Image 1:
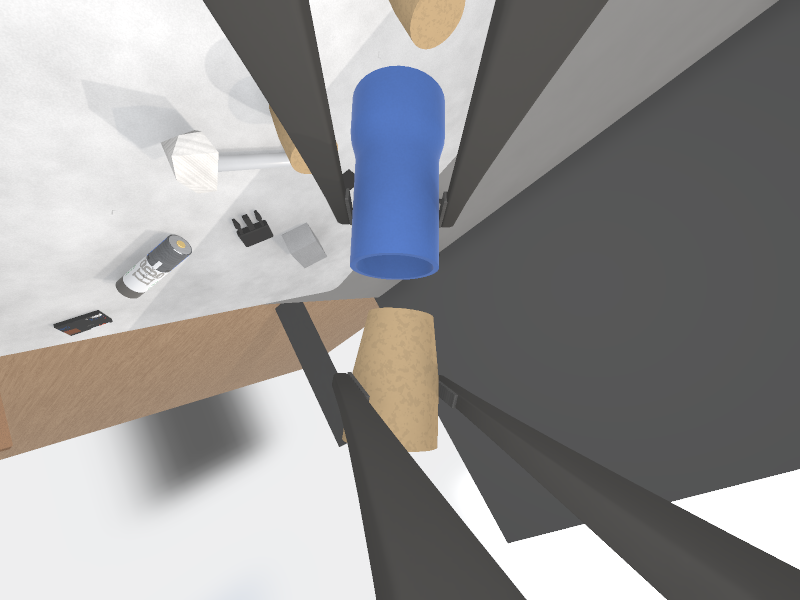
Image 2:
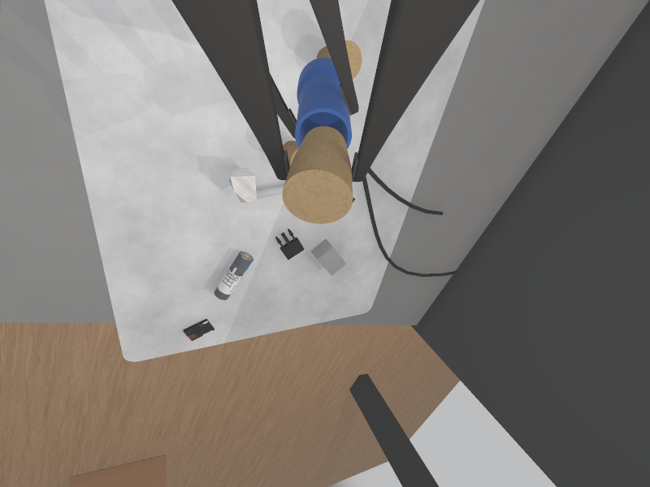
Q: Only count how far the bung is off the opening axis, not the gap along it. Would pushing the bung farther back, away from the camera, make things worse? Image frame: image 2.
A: No
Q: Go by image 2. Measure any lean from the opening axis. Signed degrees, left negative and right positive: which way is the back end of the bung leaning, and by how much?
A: -4°
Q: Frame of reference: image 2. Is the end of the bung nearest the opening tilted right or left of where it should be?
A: right
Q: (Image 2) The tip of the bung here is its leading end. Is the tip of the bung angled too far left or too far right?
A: Too far right
